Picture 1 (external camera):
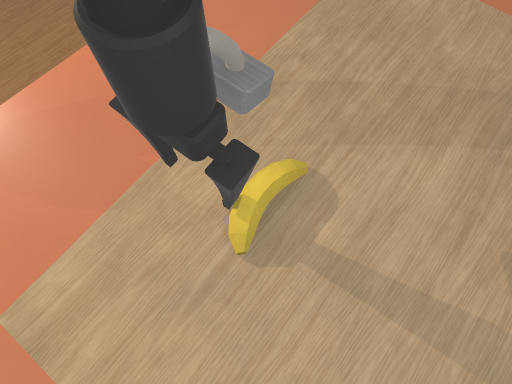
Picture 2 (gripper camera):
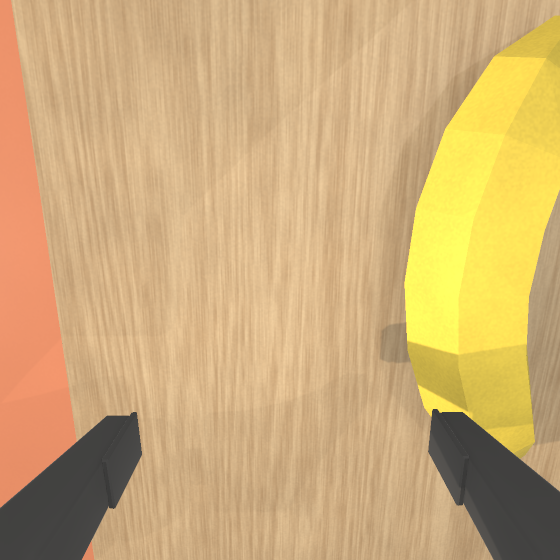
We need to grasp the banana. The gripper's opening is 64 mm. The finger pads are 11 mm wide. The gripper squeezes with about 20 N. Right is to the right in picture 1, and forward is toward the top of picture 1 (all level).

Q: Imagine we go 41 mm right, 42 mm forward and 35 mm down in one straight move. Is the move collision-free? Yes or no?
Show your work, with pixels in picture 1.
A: Path of the gripper's tip: (200, 182) to (245, 159)
Height above the table: 30 mm to -5 mm
After 10 mm, a finger hits the banana at (242, 196).
Answer: No
